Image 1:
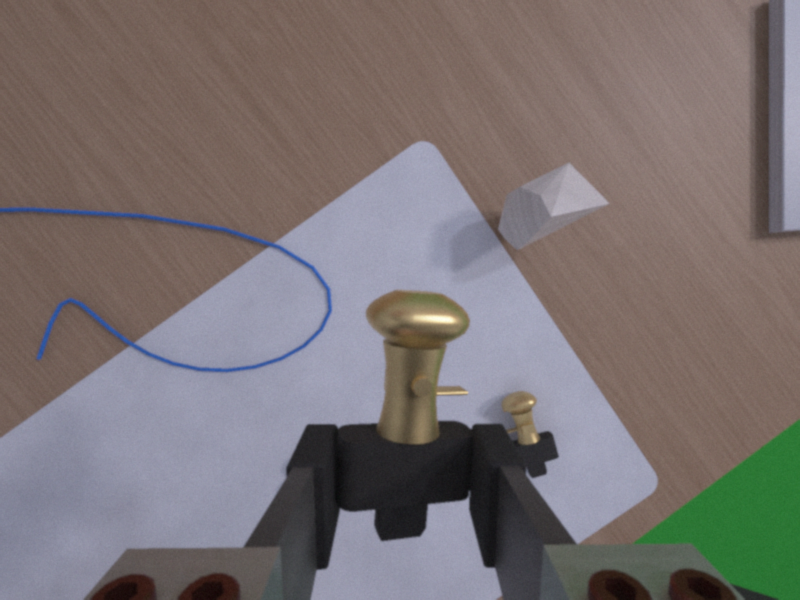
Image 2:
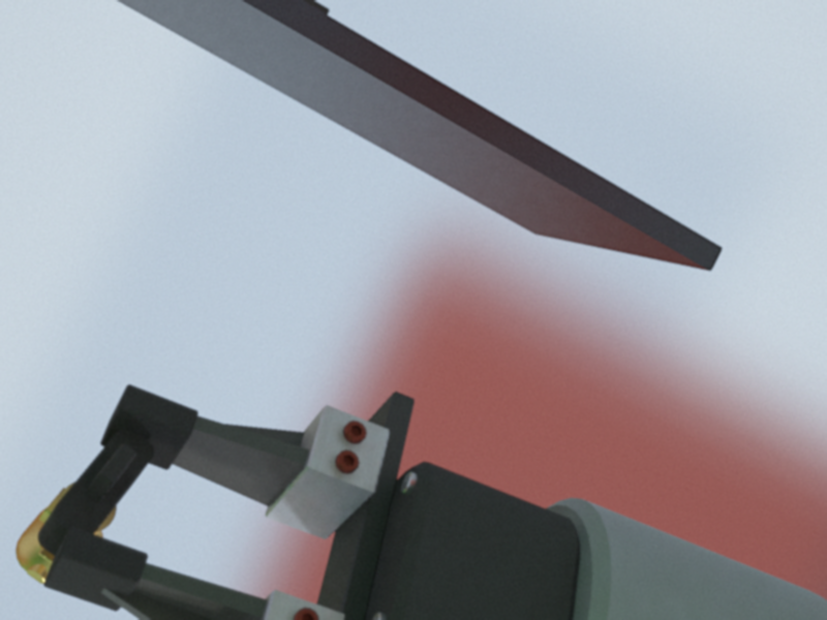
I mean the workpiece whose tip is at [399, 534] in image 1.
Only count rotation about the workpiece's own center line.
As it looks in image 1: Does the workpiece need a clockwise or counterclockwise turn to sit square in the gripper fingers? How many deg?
clockwise, 16°

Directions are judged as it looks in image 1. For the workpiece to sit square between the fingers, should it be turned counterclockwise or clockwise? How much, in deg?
clockwise, 16°
